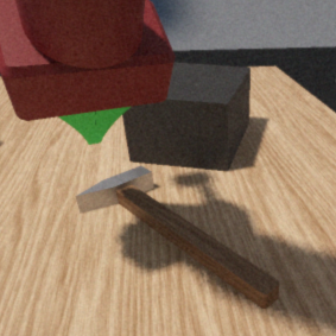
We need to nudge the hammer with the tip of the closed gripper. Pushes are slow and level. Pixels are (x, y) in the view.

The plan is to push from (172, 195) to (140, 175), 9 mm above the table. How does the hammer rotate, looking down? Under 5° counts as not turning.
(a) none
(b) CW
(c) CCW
c
